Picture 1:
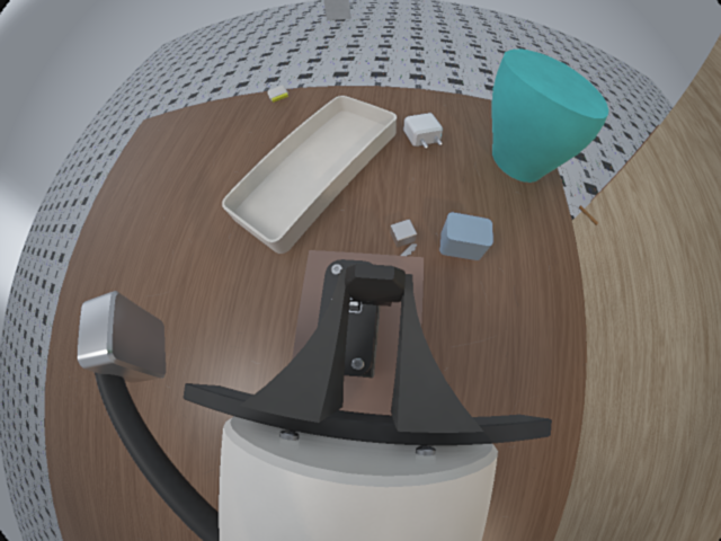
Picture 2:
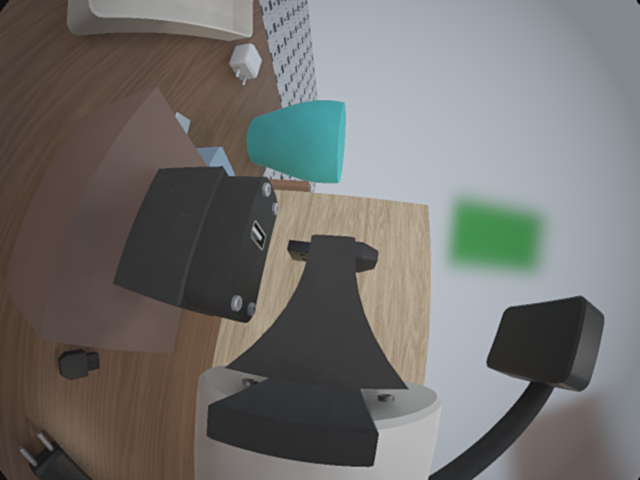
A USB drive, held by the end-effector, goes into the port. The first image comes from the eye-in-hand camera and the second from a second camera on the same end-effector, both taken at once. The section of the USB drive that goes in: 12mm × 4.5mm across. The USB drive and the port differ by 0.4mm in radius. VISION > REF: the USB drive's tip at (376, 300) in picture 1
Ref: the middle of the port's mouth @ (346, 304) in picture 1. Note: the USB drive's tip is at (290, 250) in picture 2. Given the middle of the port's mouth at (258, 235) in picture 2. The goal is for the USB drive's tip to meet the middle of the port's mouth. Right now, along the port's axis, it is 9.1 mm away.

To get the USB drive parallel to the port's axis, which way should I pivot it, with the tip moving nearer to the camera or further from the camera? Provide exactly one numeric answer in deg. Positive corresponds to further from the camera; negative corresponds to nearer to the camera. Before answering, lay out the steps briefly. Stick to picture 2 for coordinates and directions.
If it were straight, the USB drive would be seen about 76° from end-on
It's seen about 76° from end-on
Its back end leans 76 - 76 = 0°
=> 0
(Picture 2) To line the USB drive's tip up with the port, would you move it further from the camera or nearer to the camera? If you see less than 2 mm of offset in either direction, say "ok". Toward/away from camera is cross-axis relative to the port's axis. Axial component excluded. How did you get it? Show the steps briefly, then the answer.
Picture 2: tip at (290, 250), port at (258, 235)
Picture 1: tip at (376, 300), port at (346, 304)
Let g be the gap along the axis, d the offset away from picture 2's camera, and s the offset downward in picture 2
s ≈ 3.9 mm
In picture 2 it looks 13.3 mm out along the axis: 0.93 g + 0.37 d - 0.01 s = 13.3
In picture 1 it looks 11.7 mm across the axis (right is positive): 0.97 d - 0.23 s = 11.7
Solving: g = 9.2 mm, d = 13.0 mm
=> Nearer
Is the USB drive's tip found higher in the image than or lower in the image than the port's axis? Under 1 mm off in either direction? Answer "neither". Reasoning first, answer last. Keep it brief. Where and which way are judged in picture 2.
Tip at (290, 250), port at (258, 235)
Gap along the axis ≈ 9.1 mm
Pushed straight in, it lands at (269, 247)
Its miss has a component of 10.3 px toward the bottom of the picture
Scale that way ≈ 2.62 px/mm
Offset = 10.3 / 2.62 = 3.9 mm
=> Lower
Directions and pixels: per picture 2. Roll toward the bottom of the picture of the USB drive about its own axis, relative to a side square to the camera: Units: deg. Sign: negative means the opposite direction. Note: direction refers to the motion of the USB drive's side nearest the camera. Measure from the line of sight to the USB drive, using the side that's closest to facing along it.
-19
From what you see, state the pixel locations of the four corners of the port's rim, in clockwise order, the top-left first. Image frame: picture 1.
(332, 297), (361, 299), (360, 311), (331, 309)
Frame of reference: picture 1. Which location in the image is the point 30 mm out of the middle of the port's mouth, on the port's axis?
(335, 283)
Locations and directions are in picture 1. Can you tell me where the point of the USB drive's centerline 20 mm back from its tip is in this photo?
(375, 285)
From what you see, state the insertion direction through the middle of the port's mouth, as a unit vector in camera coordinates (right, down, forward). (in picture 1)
[0.06, 0.34, 0.94]
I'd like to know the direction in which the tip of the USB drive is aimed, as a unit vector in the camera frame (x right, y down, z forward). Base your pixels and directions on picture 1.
[0.07, 0.34, 0.94]
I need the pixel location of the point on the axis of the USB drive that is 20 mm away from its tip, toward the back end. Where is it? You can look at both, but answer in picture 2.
(340, 256)
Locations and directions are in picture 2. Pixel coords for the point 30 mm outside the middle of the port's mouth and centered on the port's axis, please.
(343, 245)
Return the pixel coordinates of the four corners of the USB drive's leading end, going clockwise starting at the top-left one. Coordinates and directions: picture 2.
(288, 239), (294, 250), (292, 260), (286, 250)
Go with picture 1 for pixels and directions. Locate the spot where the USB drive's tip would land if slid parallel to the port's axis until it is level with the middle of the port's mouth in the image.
(377, 305)
